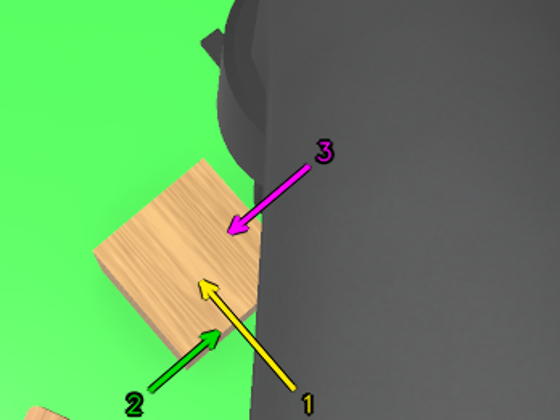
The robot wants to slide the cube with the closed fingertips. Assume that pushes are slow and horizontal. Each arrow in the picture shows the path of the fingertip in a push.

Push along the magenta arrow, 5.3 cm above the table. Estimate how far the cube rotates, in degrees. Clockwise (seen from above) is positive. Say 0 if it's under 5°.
0
